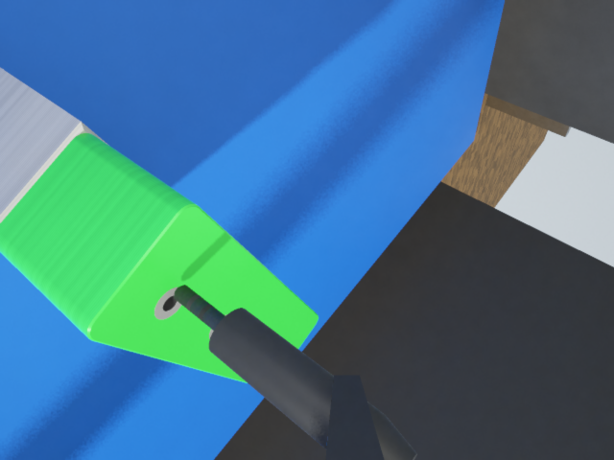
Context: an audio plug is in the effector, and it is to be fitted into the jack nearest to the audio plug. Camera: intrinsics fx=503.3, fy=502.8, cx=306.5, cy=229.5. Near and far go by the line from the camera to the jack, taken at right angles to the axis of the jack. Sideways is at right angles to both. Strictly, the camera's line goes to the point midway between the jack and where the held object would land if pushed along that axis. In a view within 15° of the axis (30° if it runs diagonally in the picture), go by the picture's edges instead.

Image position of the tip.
[179, 290]

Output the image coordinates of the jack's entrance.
[170, 303]

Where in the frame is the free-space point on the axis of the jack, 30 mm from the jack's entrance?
[281, 395]

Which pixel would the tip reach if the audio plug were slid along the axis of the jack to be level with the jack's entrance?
[174, 287]

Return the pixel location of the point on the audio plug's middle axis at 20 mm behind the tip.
[252, 349]

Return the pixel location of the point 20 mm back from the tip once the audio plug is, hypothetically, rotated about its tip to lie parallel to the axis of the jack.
[252, 349]
